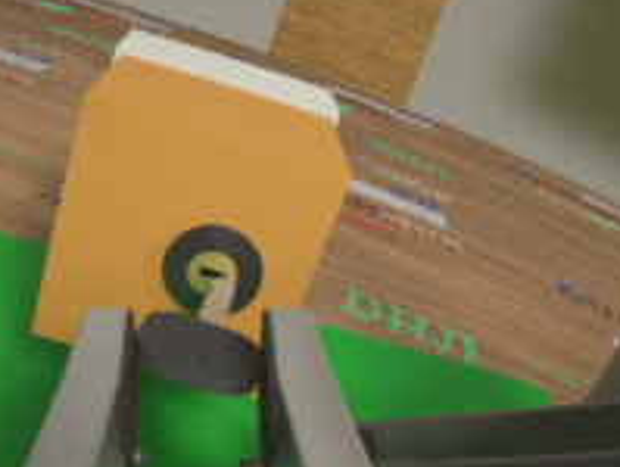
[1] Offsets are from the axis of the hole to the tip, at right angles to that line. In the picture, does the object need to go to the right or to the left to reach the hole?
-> It needs to go to the left.

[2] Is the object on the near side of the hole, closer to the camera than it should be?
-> No

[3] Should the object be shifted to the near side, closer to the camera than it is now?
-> Yes

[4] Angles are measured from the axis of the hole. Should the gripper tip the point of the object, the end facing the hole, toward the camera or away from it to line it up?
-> Toward the camera

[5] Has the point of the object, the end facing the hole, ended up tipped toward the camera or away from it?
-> Away from it

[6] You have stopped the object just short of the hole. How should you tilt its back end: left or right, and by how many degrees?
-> Right, 4.7°

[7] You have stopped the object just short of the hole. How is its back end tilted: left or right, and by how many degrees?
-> Left, 4.7°
